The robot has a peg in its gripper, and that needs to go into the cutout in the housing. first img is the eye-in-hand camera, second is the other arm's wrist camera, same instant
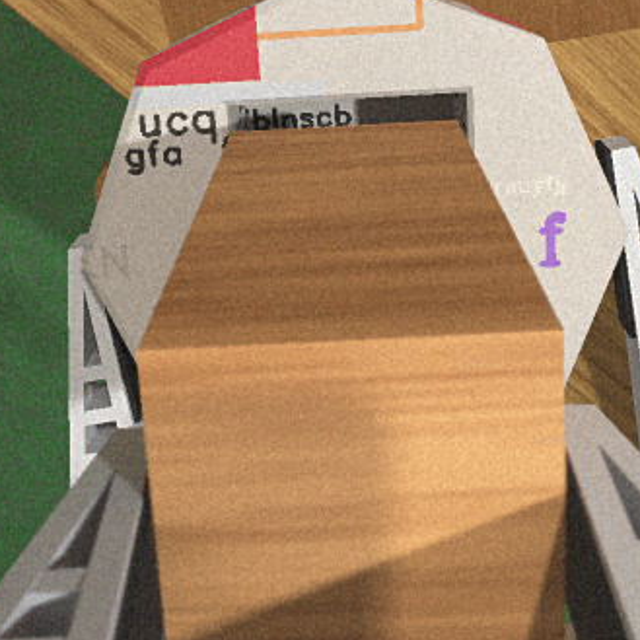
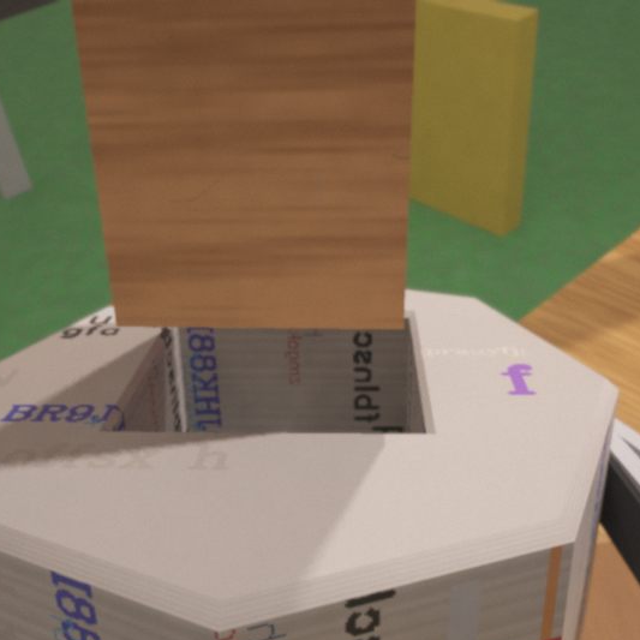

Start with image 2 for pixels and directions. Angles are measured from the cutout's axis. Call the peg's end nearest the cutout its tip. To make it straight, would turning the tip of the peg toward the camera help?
Yes
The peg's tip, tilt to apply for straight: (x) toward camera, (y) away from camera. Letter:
x
